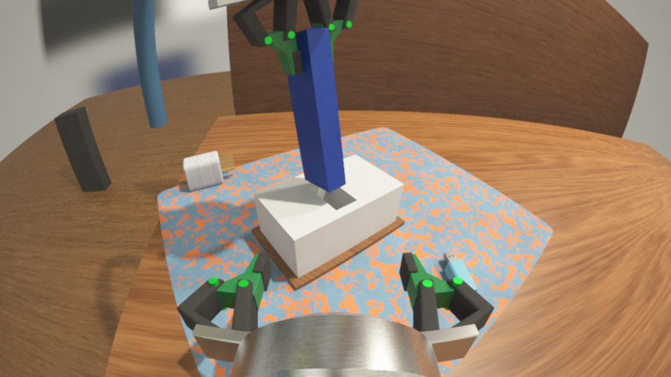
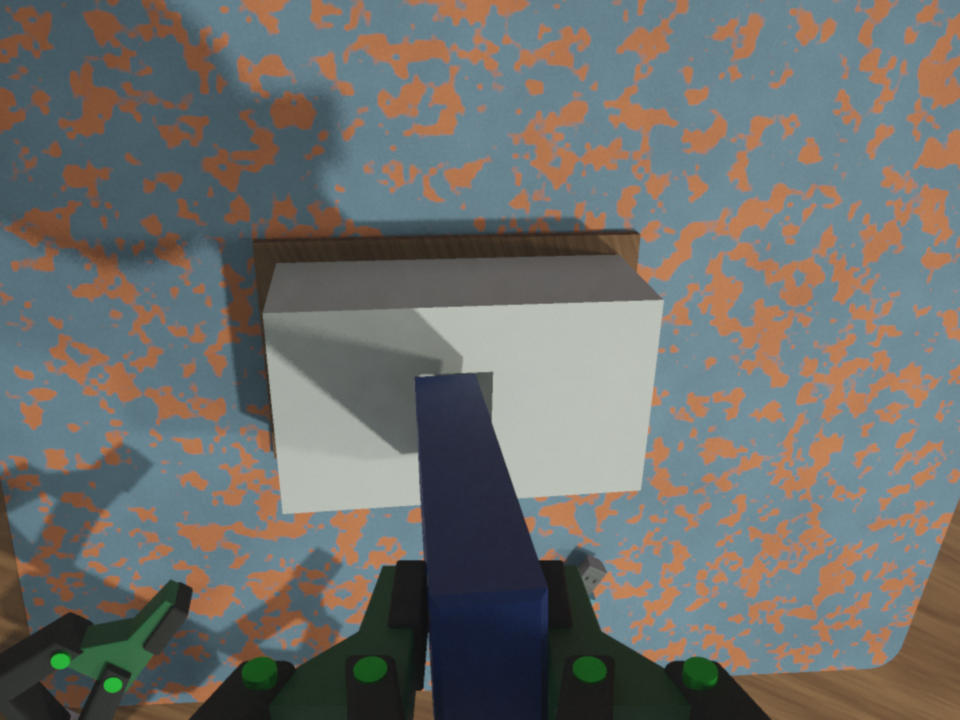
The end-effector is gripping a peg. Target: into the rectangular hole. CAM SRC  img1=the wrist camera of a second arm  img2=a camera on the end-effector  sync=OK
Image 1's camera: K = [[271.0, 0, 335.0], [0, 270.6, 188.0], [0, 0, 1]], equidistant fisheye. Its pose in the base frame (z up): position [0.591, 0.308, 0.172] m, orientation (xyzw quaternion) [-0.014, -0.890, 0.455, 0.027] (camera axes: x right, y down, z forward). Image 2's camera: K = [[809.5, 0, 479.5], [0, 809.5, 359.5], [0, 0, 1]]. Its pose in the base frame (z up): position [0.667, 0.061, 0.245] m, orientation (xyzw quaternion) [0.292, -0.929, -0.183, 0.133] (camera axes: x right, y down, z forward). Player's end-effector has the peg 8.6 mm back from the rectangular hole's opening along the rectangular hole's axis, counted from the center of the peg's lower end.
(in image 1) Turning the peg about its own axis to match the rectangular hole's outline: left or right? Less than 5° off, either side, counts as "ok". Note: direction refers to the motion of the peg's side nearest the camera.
ok
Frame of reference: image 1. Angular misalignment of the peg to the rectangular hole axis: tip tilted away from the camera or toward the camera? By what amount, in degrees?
6° toward
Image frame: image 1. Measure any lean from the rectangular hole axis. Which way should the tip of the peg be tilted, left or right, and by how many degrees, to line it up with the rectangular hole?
Left, 8 degrees
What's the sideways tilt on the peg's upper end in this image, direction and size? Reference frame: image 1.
Left, 8°
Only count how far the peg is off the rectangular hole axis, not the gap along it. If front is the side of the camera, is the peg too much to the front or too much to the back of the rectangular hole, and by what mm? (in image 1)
Too much to the back, 1.8 mm.
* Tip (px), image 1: [324, 183]
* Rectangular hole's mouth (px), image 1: [332, 193]
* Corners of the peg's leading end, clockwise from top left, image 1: [307, 180], [321, 174], [343, 185], [329, 192]
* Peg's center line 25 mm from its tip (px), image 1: [320, 152]
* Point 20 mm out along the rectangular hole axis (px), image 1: [333, 171]
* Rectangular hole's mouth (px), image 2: [456, 429]
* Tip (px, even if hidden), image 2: [446, 428]
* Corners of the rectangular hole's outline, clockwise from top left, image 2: [419, 374], [493, 371], [490, 479], [420, 483]
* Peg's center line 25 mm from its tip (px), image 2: [452, 463]
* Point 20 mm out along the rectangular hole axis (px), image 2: [464, 466]
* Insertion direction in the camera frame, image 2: [-0.14, -0.42, 0.90]
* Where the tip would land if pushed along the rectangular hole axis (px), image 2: [443, 413]
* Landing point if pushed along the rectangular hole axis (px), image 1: [324, 192]
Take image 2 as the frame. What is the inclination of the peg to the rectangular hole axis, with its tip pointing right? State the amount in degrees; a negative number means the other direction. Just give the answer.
1
